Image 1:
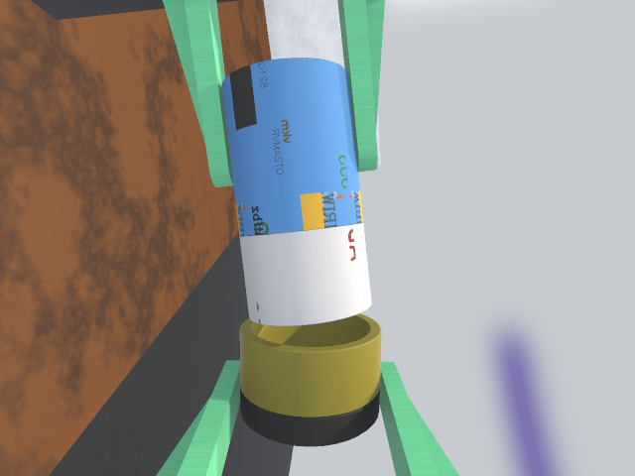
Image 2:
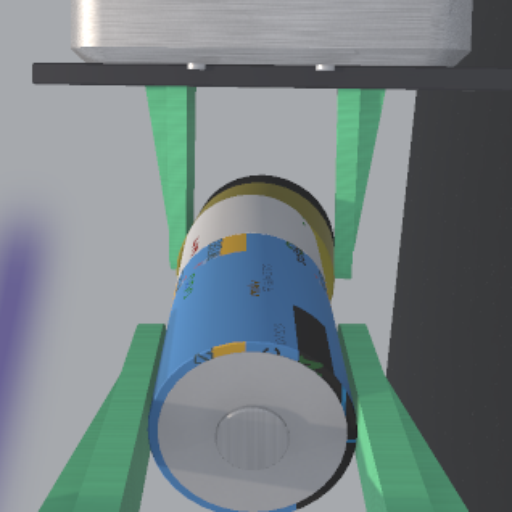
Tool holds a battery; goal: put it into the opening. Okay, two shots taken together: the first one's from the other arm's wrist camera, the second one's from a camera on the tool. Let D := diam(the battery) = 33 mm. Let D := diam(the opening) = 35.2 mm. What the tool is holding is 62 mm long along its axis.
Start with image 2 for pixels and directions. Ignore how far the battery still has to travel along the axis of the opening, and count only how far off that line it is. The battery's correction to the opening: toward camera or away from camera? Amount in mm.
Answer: Away from camera, 8.8 mm.

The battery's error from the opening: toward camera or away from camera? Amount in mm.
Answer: Toward camera, 8.8 mm.

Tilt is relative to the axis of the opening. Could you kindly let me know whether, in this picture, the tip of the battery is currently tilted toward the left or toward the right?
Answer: The tip is tilted toward the left.

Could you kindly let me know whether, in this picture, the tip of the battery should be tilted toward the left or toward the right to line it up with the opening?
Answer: The tip should be tilted toward the right.
